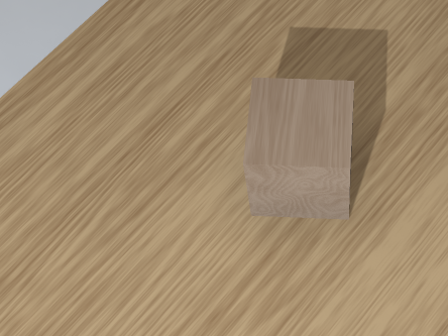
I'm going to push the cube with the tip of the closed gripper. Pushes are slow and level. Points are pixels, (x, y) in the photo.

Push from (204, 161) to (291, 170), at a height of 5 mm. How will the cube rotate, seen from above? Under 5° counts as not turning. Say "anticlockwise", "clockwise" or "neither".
neither

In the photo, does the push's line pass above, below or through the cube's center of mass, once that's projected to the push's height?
Through it
